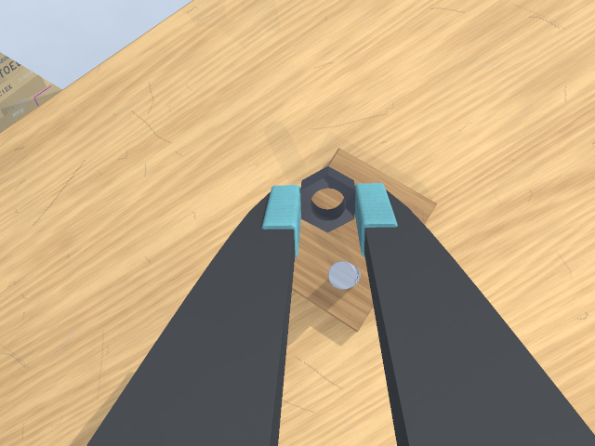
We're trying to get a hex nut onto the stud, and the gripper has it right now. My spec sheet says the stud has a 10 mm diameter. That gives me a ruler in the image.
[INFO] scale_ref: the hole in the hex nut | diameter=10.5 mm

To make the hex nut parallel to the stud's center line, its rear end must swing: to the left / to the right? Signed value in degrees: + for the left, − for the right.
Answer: 6
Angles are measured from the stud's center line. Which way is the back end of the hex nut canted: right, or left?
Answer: It's canted right.
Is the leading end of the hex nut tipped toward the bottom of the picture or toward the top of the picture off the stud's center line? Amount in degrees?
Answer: 32 degrees up
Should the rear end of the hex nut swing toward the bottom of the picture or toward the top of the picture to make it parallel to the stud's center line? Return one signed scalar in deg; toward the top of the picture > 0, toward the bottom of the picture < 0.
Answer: 32
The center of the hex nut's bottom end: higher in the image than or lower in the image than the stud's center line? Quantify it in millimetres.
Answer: 25 mm higher
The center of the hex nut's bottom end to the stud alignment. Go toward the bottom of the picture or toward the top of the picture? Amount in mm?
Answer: 25 mm down
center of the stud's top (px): (342, 275)
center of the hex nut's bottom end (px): (327, 193)
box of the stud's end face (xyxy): [328, 261, 356, 289]
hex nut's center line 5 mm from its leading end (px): (327, 200)
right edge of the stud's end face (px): (356, 275)
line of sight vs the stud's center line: 4 degrees
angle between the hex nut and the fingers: 0 degrees
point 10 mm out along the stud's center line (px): (339, 274)
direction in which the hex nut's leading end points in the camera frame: [0.04, -0.44, 0.90]
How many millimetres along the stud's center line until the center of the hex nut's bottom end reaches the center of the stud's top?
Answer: Unclear from nearly end-on: about 5 to 22 mm. A look from the side would settle it.
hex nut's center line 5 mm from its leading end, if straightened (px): (325, 191)
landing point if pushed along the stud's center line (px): (332, 202)
